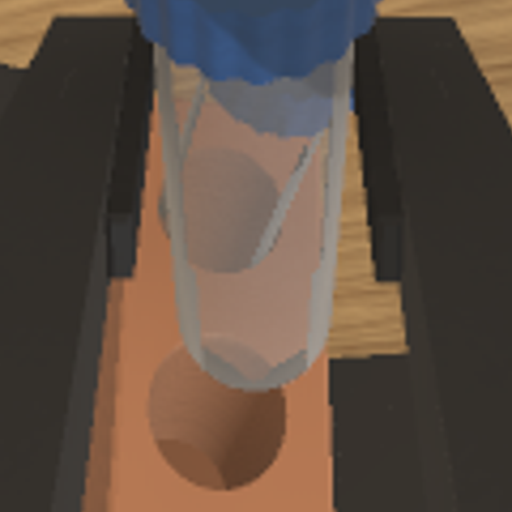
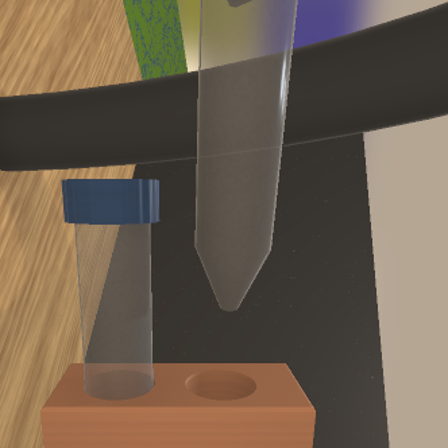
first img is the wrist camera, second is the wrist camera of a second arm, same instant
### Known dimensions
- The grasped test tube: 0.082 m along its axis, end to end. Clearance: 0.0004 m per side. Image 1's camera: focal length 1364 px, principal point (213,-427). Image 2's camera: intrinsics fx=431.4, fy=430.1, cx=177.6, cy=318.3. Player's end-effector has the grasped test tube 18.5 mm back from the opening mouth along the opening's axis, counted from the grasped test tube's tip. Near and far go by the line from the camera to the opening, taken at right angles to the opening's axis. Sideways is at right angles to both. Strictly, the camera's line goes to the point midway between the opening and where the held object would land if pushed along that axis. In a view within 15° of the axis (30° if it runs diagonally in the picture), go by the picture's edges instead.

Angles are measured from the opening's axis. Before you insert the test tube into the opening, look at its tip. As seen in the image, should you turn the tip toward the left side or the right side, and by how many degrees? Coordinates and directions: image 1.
The left side, 10 degrees

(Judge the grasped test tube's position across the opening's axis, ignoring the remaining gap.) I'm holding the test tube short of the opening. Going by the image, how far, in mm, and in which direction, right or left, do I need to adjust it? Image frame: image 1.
1.3 mm, left

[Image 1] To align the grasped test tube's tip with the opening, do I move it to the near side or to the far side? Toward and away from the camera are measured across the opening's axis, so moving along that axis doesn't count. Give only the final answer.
far side
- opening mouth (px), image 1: (217,408)
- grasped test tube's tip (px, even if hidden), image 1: (254,361)
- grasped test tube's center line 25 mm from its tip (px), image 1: (254,258)
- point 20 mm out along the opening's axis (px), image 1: (250,341)
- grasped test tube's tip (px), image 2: (228,307)
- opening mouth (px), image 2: (220,384)
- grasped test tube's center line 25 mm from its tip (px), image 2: (236,194)
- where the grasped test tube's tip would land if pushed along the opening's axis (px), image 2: (226,382)
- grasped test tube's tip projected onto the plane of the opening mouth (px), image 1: (223,422)
